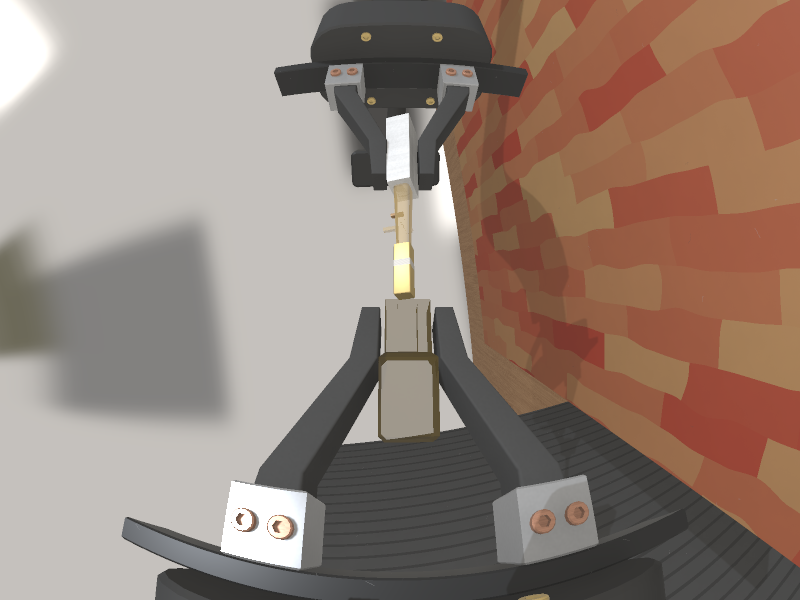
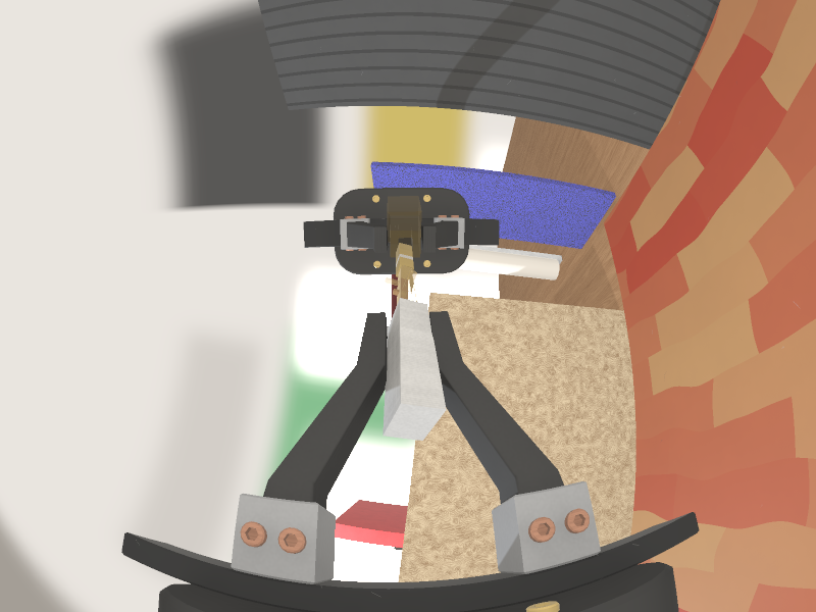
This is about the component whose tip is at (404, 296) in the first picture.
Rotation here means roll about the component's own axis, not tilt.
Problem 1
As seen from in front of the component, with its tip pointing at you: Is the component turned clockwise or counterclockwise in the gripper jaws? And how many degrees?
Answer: 17° counterclockwise
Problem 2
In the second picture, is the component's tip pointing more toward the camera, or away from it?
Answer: Away
